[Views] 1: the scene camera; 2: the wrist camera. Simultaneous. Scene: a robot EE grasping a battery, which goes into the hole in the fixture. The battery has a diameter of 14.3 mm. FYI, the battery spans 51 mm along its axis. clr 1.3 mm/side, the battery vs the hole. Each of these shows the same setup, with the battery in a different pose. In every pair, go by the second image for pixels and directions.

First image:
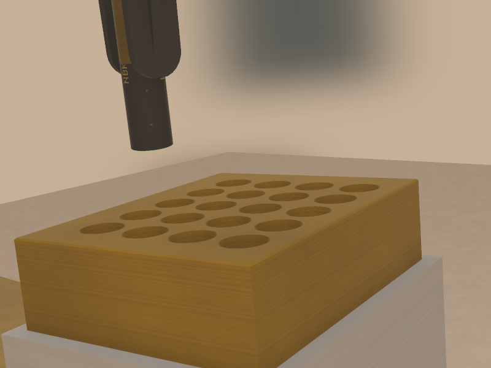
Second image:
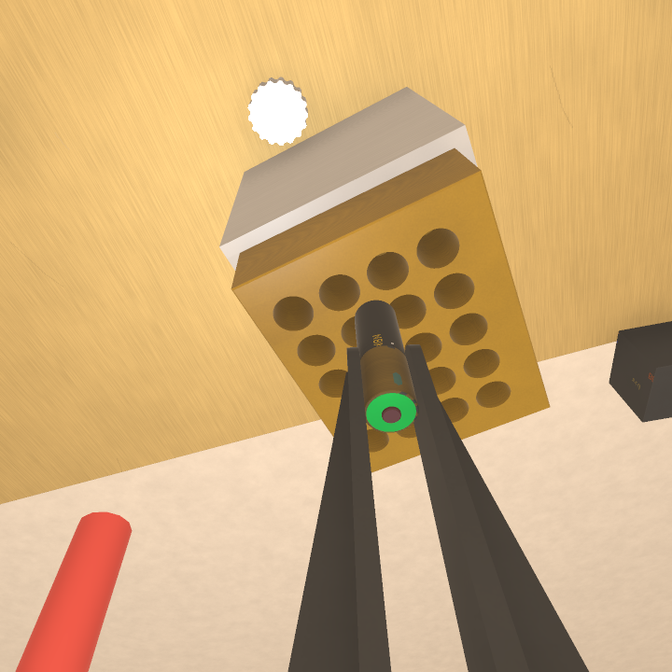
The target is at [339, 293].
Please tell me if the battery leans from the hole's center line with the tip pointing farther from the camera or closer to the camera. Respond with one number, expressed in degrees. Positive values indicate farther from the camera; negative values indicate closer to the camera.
3
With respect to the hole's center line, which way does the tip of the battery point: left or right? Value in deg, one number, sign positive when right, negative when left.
3
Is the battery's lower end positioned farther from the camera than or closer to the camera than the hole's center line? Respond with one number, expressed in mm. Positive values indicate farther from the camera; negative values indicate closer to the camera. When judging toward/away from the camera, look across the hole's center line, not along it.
-4.8
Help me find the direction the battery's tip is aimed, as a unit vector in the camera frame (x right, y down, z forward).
[-0.01, -0.52, 0.85]
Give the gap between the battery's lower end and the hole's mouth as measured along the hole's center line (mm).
31.0 mm

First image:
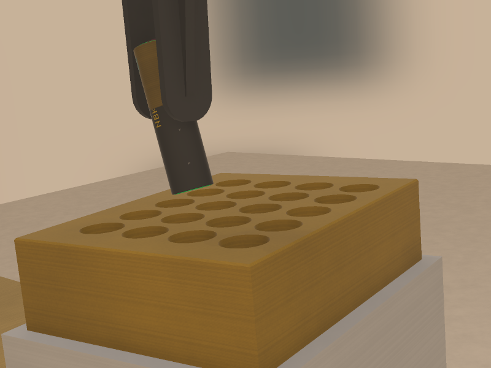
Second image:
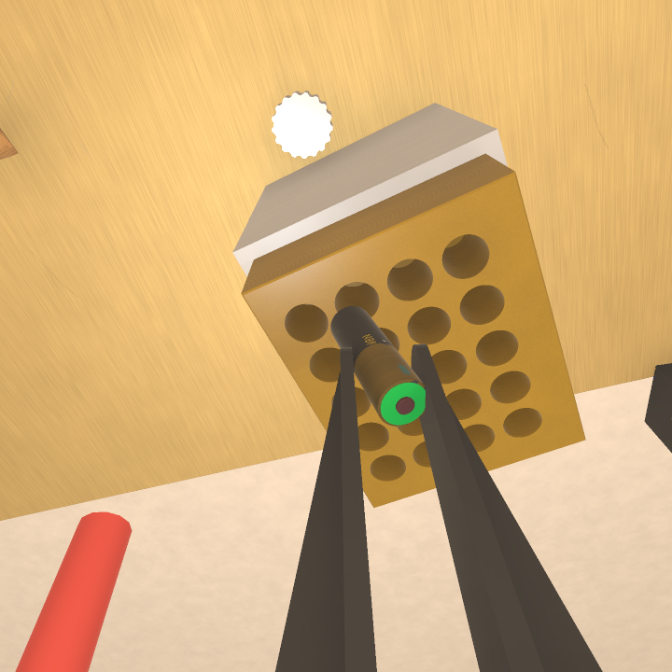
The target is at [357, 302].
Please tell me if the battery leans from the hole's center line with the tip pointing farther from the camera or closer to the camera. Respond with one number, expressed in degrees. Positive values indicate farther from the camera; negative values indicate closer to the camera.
2
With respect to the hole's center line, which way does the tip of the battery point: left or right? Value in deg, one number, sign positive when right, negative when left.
-14
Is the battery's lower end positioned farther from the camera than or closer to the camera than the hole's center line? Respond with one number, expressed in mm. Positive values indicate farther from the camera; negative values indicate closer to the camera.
0.1
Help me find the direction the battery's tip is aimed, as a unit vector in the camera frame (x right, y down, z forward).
[-0.25, -0.43, 0.87]
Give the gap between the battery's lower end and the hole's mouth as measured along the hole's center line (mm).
16.4 mm

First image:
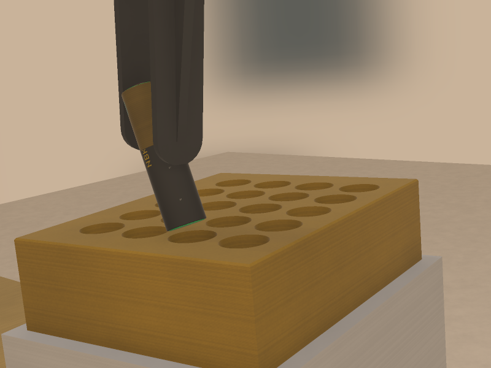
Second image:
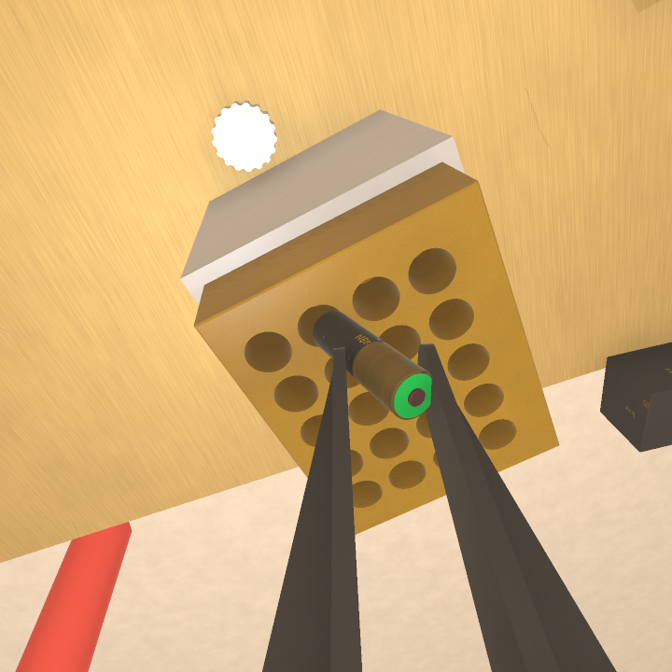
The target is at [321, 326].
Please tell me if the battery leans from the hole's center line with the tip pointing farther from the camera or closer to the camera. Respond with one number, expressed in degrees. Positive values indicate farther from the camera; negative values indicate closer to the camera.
2
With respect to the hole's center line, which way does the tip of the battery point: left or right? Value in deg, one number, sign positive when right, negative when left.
-19
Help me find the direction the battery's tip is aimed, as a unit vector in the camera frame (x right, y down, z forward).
[-0.44, -0.35, 0.82]
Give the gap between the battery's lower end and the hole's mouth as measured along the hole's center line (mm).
3.4 mm

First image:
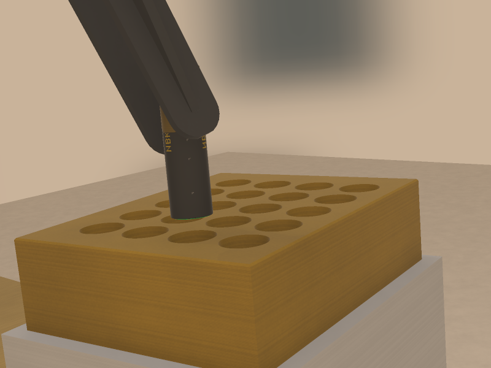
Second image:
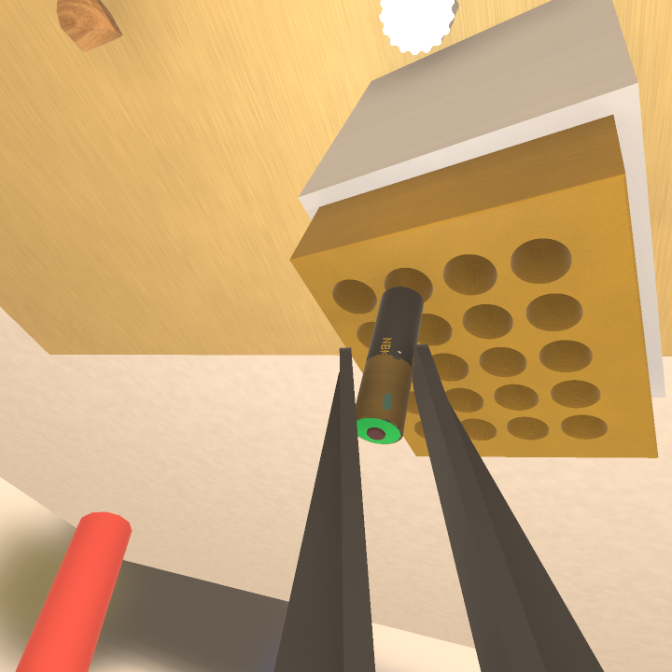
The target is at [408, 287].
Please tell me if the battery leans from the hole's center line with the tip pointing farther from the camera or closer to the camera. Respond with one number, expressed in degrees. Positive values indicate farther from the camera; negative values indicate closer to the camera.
-1
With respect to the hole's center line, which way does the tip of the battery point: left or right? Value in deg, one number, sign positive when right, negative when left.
-4
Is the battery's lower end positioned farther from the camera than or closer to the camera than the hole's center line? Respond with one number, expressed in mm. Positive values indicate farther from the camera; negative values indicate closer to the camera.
0.5
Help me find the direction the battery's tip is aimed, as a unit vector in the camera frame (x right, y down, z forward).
[0.23, -0.75, 0.63]
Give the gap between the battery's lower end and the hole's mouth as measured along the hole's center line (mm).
7.2 mm

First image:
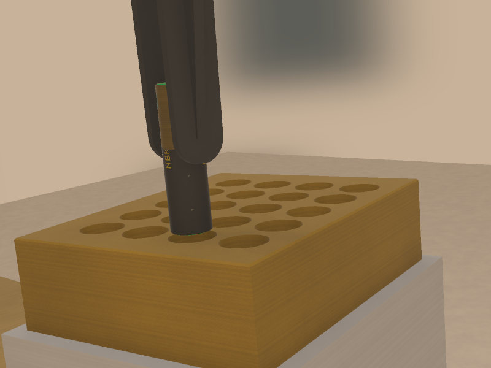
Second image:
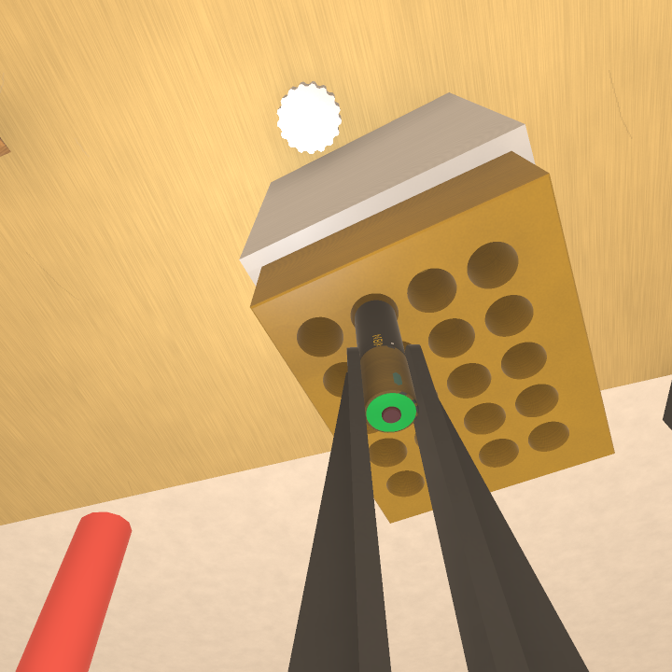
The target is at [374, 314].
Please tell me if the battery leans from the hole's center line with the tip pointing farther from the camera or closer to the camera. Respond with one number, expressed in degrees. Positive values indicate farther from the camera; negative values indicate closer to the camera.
0
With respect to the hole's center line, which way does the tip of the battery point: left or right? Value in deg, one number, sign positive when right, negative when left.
0
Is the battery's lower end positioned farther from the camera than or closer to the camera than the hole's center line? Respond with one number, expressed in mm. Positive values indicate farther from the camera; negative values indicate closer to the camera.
0.0
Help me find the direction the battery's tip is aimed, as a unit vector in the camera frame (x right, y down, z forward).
[-0.01, -0.52, 0.85]
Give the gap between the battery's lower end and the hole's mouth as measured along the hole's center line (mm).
2.1 mm
